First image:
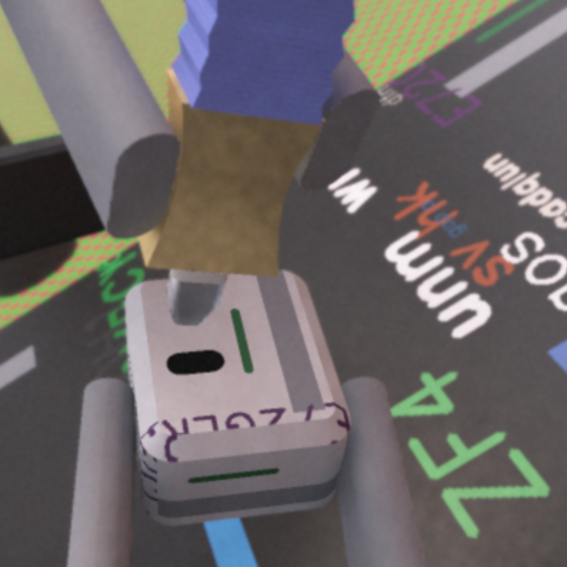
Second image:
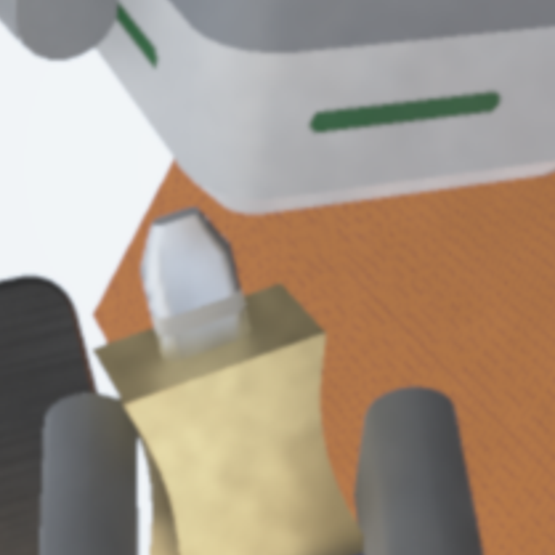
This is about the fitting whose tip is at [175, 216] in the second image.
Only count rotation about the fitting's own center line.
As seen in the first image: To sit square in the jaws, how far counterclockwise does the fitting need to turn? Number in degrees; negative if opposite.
15
